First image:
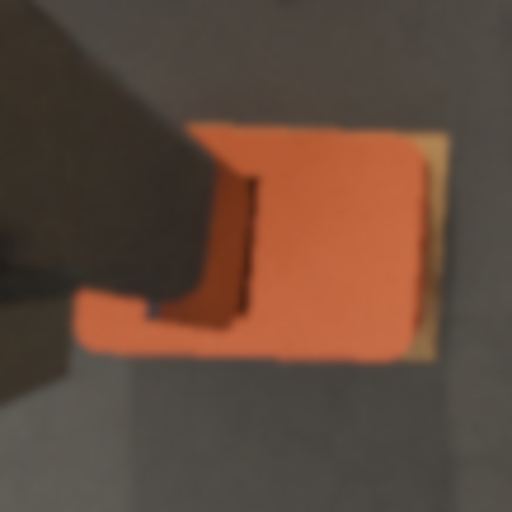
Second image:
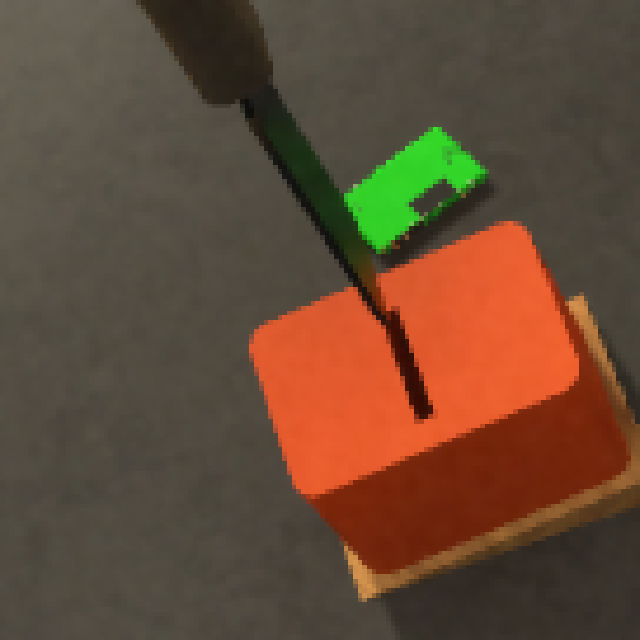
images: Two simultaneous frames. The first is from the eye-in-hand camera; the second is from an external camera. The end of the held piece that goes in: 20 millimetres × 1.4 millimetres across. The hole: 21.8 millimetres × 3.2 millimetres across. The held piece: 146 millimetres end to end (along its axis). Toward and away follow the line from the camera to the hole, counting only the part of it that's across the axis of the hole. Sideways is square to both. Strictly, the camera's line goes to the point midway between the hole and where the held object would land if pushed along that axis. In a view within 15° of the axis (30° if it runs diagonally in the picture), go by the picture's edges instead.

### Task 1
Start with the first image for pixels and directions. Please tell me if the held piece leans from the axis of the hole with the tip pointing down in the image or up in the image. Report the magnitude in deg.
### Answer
4° down
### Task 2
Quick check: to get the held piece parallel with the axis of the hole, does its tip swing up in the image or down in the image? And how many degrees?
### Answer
4° up
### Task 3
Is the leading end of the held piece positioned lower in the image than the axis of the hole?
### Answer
Yes
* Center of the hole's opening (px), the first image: [244, 247]
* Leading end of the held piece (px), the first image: [241, 259]
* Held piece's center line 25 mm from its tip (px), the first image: [214, 245]
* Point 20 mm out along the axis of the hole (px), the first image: [224, 248]
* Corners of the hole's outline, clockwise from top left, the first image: [239, 175], [260, 176], [249, 320], [228, 319]
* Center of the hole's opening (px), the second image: [406, 364]
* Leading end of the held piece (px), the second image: [377, 287]
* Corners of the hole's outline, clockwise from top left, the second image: [379, 314], [396, 307], [435, 415], [417, 422]
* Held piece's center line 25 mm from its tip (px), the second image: [322, 201]
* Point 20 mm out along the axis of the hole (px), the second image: [369, 311]
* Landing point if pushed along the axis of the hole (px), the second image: [428, 361]
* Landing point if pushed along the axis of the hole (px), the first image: [267, 256]
